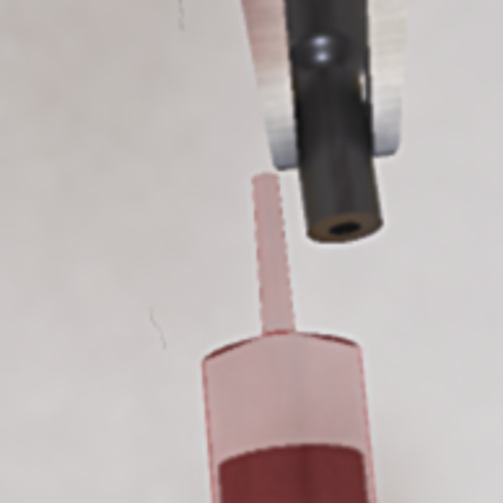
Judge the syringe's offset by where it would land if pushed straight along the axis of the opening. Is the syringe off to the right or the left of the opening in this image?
The left

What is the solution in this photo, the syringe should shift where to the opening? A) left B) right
B

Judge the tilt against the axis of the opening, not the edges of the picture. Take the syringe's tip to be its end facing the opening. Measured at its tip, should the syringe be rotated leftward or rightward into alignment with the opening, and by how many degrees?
Leftward, 2°

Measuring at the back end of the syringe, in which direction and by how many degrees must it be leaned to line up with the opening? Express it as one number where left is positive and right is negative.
-2°

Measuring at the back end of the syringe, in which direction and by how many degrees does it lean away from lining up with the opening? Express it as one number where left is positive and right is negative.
+2°

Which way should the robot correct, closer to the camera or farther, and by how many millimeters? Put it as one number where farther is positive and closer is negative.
+21.3 mm
